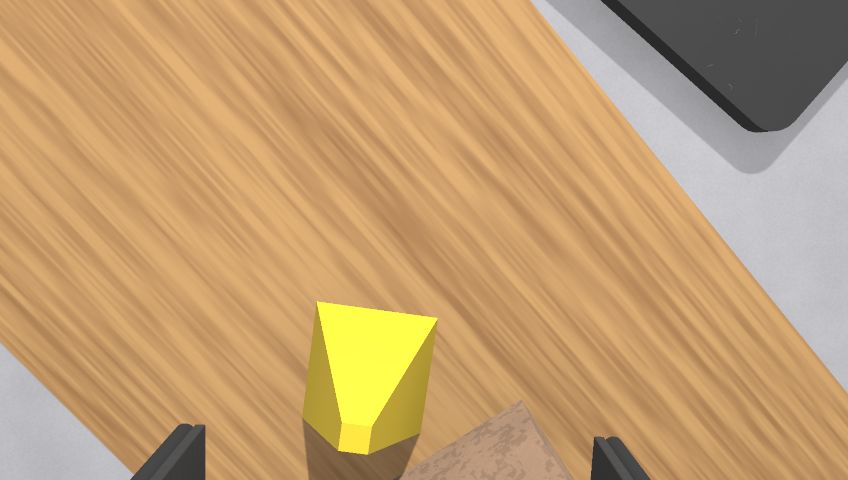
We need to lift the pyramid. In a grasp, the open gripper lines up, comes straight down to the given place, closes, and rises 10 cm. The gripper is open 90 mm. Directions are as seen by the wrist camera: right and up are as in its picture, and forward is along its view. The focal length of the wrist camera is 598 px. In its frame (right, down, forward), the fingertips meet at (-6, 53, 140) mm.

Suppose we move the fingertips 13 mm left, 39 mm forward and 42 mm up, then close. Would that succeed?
No

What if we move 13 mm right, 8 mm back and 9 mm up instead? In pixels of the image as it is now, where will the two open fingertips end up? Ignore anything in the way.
(252, 434) and (657, 446)

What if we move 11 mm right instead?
(252, 462) and (635, 473)

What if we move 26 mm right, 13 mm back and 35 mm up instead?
(308, 317) and (728, 331)

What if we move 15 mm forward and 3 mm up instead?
(227, 427) and (574, 437)

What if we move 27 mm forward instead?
(241, 426) and (563, 436)

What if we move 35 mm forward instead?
(249, 418) and (557, 427)

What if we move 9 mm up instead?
(206, 424) and (590, 436)
